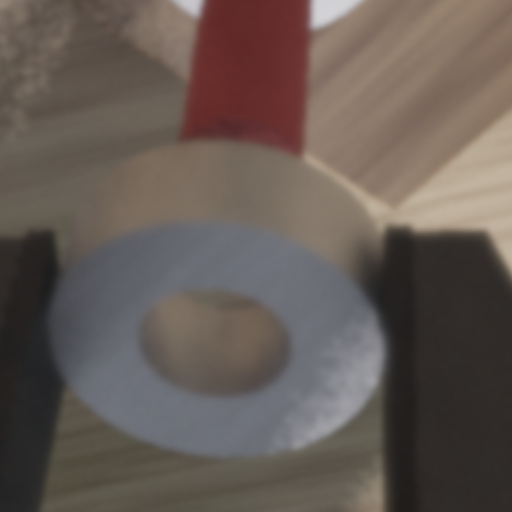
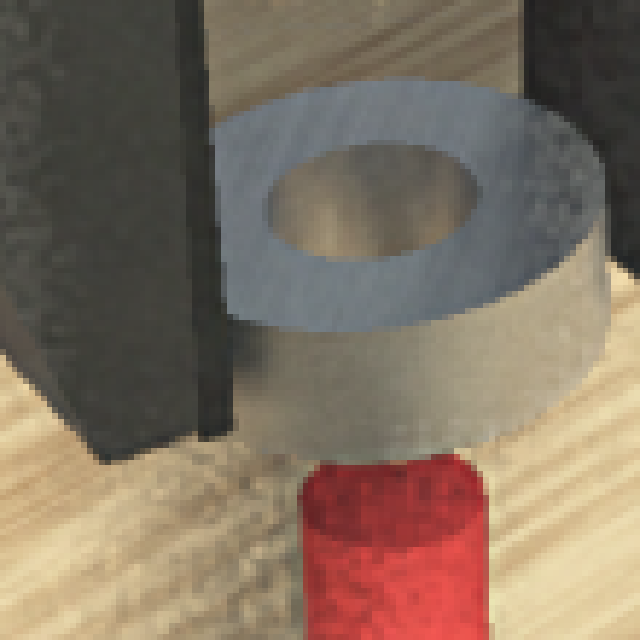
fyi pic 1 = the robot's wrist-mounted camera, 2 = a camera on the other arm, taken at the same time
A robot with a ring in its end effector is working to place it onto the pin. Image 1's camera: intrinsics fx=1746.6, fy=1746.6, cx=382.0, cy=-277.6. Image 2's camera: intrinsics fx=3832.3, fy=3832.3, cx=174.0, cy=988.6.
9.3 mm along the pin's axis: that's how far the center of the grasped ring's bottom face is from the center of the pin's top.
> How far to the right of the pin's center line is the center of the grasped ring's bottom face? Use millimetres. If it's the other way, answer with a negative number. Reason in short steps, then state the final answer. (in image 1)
Leading end at [229, 258], pin at [239, 166]
Gap along the axis ≈ 9.3 mm
Pushed straight on, it lands at [239, 164]
Its miss has a component of 0.4 px left
Scale that way ≈ 13.47 px/mm
Offset = 0.4 / 13.47 = 0.0 mm
So: 0.0

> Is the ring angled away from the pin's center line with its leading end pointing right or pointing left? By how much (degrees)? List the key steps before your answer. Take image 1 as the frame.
Leading end at [229, 258]
10 mm back along its center line: [210, 374]
If it were straight, that would be at [216, 374]
The difference has a component of 6.8 px left
At about 15.5 px/mm, that's 6.8 / 15.5 = 0.4 mm
Its tail end leans asin(0.4 / 10) = 2° that way, so its leading end points right
So: Right, 2°
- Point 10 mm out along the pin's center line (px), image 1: [228, 268]
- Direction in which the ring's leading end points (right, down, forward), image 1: [0.05, -0.48, 0.87]
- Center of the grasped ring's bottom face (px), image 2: [383, 334]
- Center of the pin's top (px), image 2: [392, 495]
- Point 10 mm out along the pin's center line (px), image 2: [384, 324]
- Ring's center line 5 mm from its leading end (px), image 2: [375, 246]
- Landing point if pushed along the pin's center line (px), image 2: [390, 493]
